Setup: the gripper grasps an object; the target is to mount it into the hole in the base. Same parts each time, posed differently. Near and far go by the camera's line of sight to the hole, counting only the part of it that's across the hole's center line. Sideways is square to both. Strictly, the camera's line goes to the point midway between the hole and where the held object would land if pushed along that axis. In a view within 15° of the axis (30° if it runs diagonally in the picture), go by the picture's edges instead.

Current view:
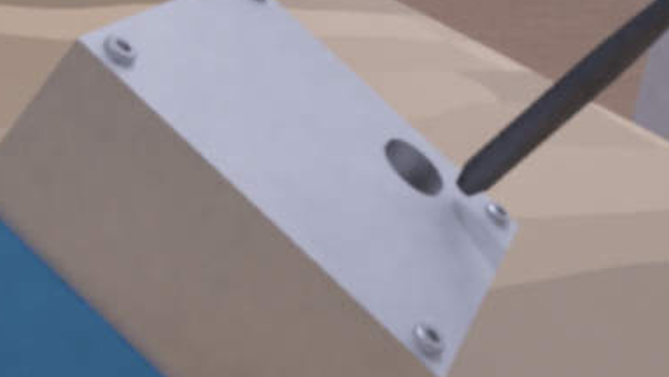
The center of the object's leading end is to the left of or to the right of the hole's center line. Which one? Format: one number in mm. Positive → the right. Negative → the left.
10.1

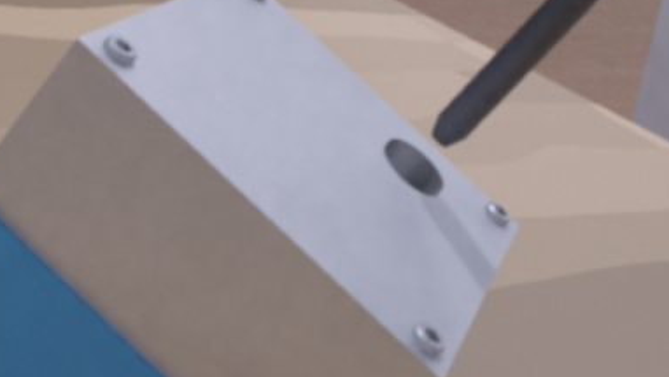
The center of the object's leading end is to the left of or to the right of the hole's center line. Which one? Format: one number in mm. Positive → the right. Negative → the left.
-0.1
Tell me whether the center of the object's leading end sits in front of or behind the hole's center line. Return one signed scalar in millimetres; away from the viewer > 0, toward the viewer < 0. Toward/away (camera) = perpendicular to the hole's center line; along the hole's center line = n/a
-2.6
